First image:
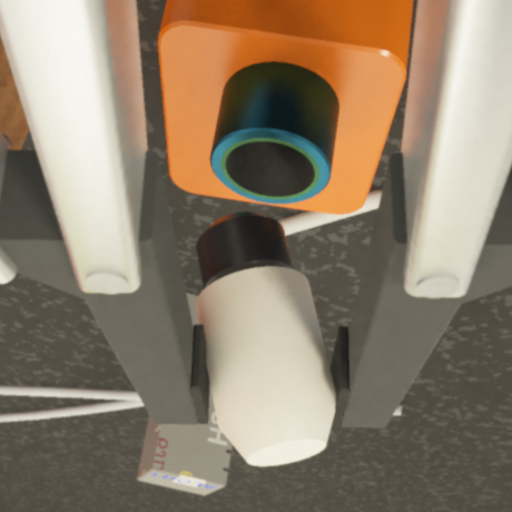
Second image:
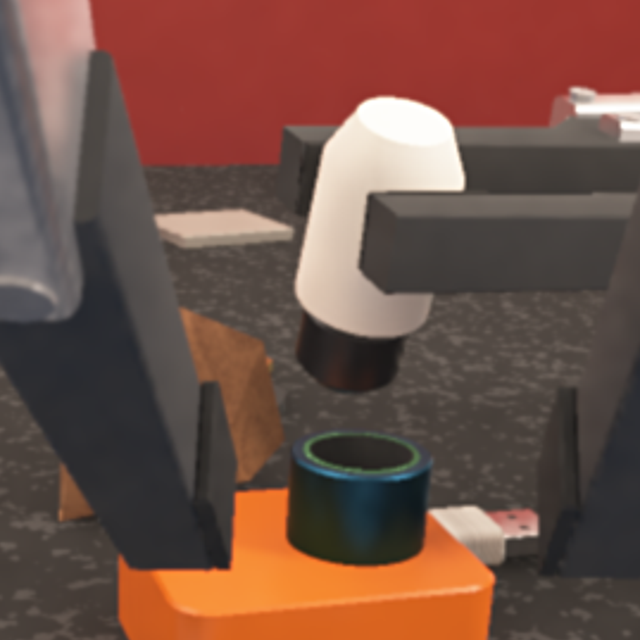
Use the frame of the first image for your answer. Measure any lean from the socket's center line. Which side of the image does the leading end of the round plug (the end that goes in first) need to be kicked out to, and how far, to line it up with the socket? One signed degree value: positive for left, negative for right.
-19°

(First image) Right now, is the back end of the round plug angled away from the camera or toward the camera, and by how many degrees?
Toward the camera, 2 degrees

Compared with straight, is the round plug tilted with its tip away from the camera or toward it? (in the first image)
It's tilted with its tip away from the camera.

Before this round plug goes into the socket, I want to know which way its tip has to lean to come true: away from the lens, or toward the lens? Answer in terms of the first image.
Toward the lens

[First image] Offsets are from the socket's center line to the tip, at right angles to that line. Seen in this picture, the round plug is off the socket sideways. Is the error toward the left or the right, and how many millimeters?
Toward the left, 4.0 mm

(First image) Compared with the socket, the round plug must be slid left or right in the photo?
Right

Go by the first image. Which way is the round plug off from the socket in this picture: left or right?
left

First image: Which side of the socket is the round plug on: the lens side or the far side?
the far side
